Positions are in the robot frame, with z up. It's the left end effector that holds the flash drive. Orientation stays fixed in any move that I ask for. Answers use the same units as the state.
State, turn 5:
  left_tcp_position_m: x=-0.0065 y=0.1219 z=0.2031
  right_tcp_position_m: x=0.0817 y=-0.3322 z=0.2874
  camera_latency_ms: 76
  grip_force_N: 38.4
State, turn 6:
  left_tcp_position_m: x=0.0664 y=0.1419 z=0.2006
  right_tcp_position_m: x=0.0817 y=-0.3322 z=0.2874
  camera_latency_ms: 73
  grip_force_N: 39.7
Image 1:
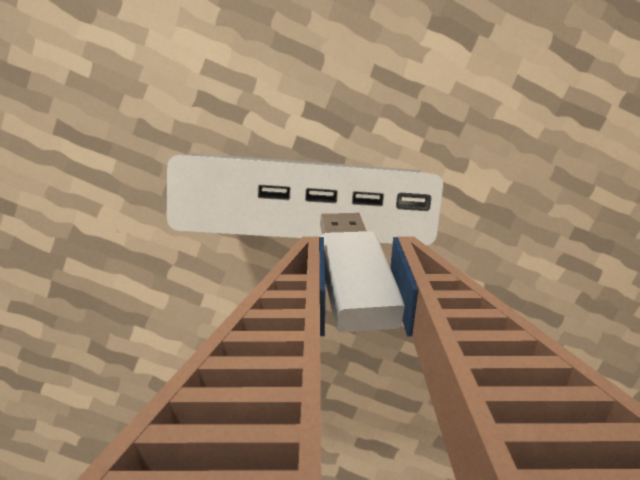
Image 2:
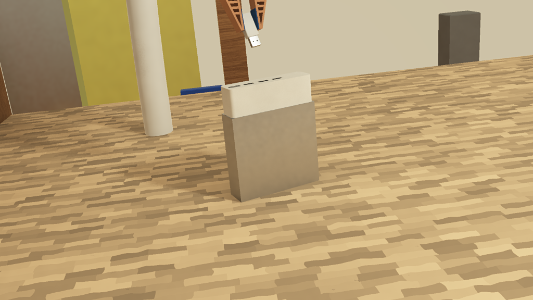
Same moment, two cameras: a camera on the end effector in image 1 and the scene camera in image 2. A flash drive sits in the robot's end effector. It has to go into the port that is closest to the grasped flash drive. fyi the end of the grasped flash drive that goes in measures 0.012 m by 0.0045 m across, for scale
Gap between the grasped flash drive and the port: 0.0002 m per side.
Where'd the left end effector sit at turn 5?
x=-0.0065 y=0.1219 z=0.2031

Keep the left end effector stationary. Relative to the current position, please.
x=0.0000 y=0.0000 z=0.0000
